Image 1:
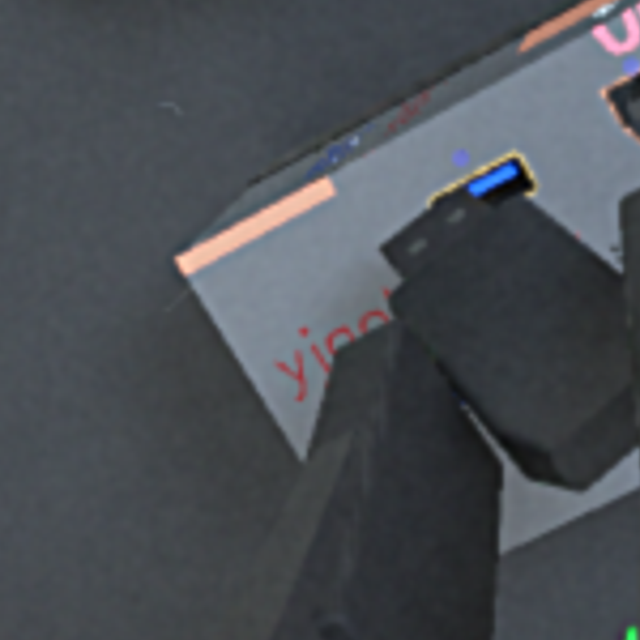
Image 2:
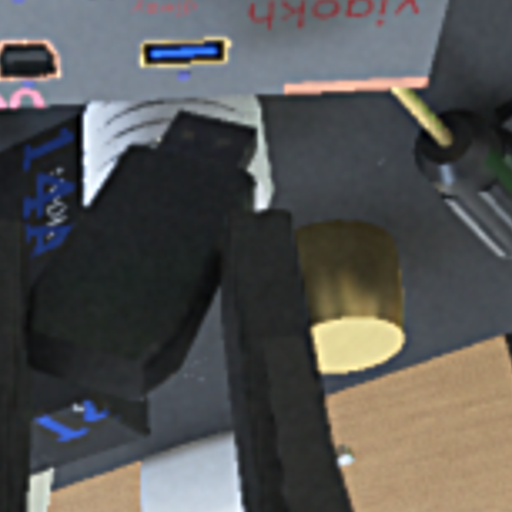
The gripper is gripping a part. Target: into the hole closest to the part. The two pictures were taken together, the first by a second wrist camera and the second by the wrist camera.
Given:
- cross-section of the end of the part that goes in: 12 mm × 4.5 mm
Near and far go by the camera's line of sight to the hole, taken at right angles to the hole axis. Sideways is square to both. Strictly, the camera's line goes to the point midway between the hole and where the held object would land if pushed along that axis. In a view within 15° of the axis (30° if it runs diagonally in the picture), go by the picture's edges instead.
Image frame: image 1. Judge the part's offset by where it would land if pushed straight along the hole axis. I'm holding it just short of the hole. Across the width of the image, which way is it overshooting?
To the left.
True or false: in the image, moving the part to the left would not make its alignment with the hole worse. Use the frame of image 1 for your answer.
False
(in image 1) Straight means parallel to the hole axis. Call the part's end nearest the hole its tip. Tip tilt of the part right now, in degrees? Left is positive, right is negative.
+29°
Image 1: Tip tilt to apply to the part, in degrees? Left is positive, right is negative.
-29°
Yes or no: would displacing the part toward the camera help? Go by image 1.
Yes
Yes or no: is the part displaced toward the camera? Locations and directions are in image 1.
No
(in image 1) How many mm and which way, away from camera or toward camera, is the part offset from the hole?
2 mm away from the camera.
